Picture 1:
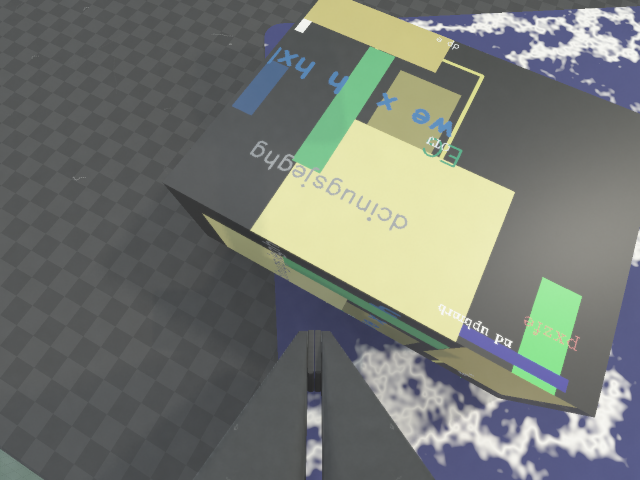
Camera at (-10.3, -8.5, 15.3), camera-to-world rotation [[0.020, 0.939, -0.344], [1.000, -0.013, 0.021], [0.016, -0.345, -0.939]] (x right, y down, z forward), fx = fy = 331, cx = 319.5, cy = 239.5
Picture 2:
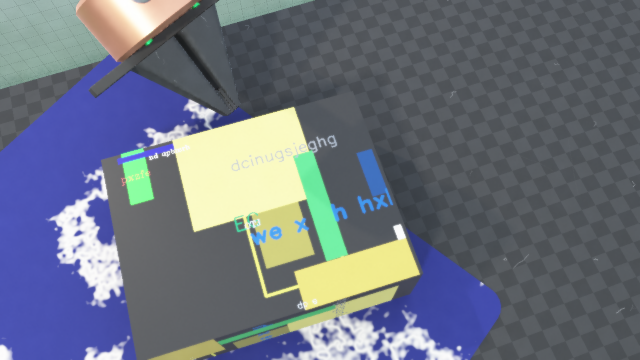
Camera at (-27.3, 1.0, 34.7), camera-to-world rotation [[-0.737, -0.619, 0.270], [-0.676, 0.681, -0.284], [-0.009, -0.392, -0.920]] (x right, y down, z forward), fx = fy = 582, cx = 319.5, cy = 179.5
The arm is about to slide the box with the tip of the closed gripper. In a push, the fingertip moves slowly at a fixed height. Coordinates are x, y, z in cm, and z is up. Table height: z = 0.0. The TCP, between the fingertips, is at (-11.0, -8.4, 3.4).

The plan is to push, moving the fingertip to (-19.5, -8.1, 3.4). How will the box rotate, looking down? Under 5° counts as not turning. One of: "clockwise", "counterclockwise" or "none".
clockwise

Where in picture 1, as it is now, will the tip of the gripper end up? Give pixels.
(319, 133)

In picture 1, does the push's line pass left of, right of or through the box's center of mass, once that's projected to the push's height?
Left of it
